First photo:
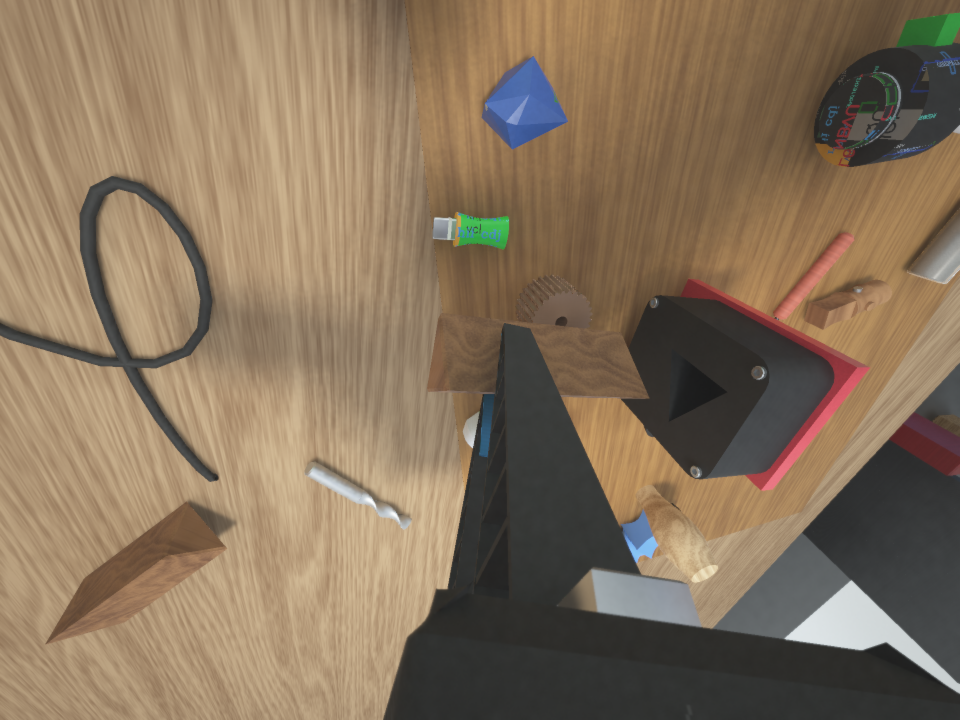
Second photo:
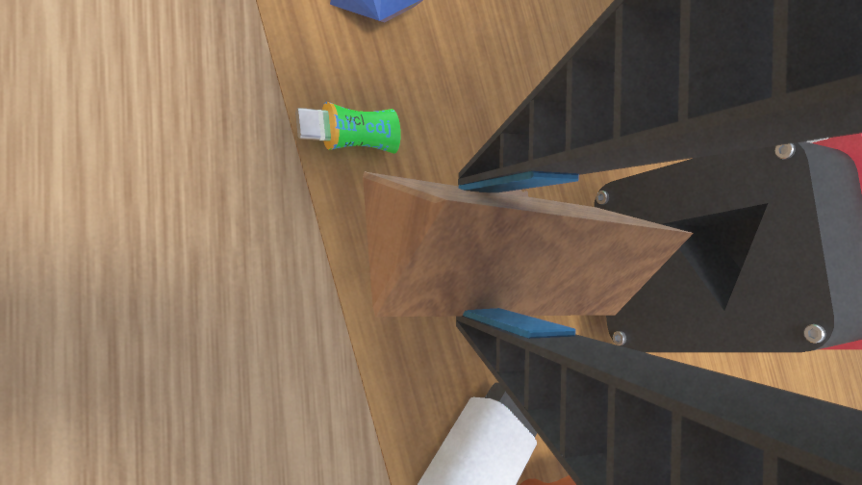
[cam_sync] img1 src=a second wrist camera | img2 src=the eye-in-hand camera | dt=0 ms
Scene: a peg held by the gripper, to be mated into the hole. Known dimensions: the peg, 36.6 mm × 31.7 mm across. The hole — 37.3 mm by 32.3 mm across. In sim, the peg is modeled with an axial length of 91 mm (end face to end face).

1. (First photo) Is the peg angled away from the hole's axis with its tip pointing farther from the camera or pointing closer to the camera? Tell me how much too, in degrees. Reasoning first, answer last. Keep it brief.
If it were straight, the peg would be seen about 52° from end-on
It's seen about 51° from end-on
Its rear end leans 52 - 51 = 1° closer to the camera, so its tip points farther from the camera
=> farther, 1°
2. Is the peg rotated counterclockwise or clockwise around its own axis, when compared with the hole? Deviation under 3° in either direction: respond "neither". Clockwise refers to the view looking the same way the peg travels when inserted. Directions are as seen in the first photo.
clockwise
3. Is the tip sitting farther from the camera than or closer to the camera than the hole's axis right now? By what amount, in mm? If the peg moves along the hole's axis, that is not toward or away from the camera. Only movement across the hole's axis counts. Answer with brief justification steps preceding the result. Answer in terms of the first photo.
The first photo: tip at (623, 376), hole at (687, 387)
The second photo: tip at (634, 251), hole at (715, 246)
Let g be the gap along the axis, d the offset away from the first photo's camera, and s the offset downward in the first photo
s ≈ -5.4 mm
In the first photo it looks 27.1 mm out along the axis: 0.7 g + 0.71 d + 0.01 s = 27.1
In the second photo it looks 2.0 mm across the axis (down is positive): 0.69 d + 0.73 s = 2.0
Solving: g = 30.1 mm, d = 8.6 mm
=> farther, 8.6 mm
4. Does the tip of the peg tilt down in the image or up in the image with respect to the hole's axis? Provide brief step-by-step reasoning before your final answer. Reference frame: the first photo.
Tip at (623, 376)
50 mm back along its center line: (529, 370)
If it were straight, that would be at (527, 375)
The difference has a component of 5.3 px up in the image
At about 2.29 px/mm, that's 5.3 / 2.29 = 2.3 mm
Its rear end leans asin(2.3 / 50) = 3° that way, so its tip points down in the image
=> down
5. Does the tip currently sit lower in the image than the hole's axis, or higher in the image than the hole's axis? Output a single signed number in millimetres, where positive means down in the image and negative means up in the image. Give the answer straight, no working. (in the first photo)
-5.4
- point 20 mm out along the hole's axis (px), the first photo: (653, 387)
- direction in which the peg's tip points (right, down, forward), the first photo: [0.94, 0.06, 0.34]
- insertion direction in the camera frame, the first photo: [0.95, 0.01, 0.31]
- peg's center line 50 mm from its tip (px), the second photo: (519, 241)
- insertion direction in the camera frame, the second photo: [0.81, 0.01, 0.58]
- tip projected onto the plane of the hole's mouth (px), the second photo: (687, 251)
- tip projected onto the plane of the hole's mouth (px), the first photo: (673, 376)
